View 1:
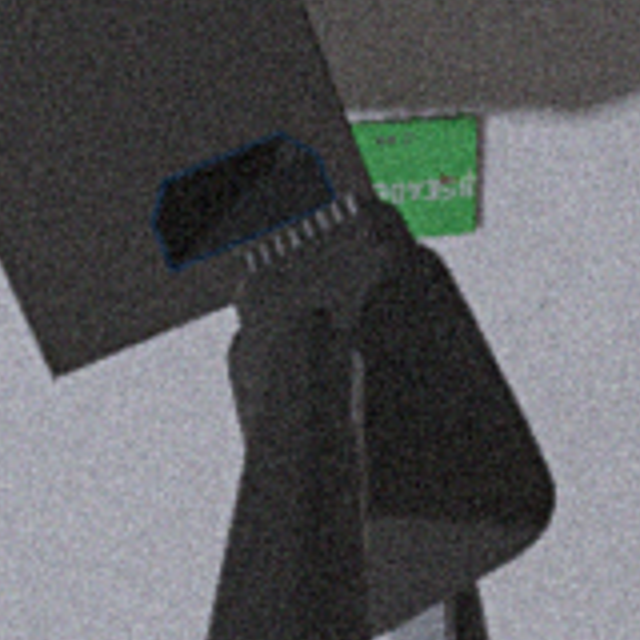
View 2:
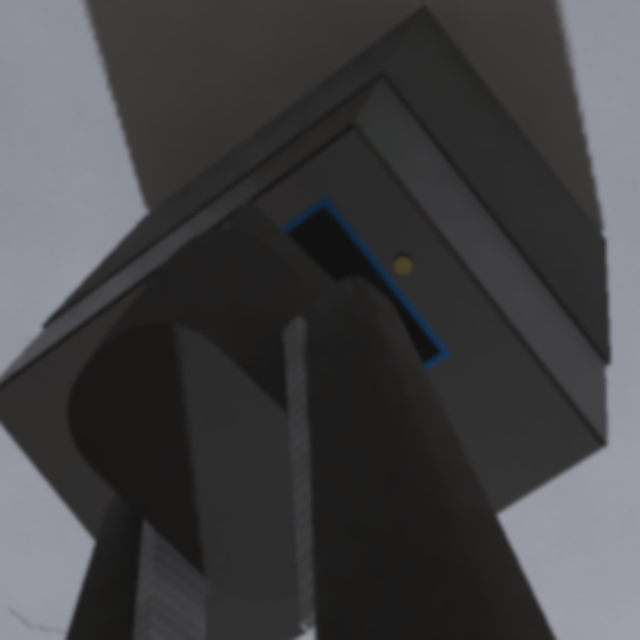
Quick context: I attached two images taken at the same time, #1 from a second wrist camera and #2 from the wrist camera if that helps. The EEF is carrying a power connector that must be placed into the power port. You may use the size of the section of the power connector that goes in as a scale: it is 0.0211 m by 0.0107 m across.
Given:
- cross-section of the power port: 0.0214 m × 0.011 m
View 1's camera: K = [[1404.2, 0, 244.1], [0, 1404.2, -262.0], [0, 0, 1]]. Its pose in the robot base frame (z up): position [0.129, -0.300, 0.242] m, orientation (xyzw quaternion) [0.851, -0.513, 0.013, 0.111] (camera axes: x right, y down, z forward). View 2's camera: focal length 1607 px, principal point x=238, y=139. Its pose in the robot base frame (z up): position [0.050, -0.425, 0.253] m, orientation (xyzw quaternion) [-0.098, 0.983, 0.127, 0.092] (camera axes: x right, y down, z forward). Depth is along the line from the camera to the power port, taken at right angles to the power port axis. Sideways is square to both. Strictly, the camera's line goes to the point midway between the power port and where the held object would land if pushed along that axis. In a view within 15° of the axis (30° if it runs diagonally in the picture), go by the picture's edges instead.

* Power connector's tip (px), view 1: x=318, y=258
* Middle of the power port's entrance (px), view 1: x=238, y=196
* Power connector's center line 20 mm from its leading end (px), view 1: x=360, y=373
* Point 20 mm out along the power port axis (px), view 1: x=262, y=285
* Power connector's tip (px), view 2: x=287, y=304
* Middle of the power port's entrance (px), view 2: x=345, y=305
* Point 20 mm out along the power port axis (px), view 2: x=317, y=370
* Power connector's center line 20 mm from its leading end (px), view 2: x=255, y=371
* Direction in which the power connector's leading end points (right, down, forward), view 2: [0.18, -0.20, 0.96]
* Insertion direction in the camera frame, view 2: [0.21, -0.23, 0.95]
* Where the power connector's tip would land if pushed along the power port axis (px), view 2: x=315, y=252
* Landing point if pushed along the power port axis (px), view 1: x=292, y=182

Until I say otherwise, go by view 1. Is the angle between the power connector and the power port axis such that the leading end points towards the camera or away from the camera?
Towards

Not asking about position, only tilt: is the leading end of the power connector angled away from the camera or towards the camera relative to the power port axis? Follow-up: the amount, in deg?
2.4° towards

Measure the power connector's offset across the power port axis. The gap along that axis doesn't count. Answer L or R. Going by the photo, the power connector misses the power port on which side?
R

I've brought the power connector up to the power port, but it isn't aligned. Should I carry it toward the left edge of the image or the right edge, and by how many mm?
The left edge, 6.9 mm

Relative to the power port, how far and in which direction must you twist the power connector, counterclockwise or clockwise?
Twist it 7.9° clockwise.

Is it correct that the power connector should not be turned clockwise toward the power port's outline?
No

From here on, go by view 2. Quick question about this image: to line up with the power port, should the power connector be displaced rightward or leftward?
It should be displaced rightward.

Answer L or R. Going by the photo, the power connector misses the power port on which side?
L
